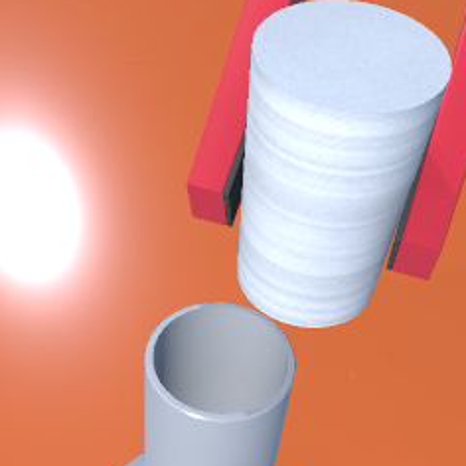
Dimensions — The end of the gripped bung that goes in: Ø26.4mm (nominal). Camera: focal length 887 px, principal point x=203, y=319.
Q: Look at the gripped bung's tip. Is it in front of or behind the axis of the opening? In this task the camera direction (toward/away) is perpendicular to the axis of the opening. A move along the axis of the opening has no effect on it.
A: Behind
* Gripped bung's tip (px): x=305, y=274
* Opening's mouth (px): x=220, y=357
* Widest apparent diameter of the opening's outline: 136 px
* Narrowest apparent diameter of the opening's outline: 107 px
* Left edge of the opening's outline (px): x=154, y=347
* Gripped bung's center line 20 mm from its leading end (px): x=323, y=190
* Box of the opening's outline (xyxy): [152, 306, 288, 414]
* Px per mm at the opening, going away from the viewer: 4.0
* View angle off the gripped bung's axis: 44.2 degrees
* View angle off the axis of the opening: 38.1 degrees
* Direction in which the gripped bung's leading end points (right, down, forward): [-0.05, 0.65, 0.76]
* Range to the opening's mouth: 17.5 cm
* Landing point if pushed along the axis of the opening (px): x=289, y=355
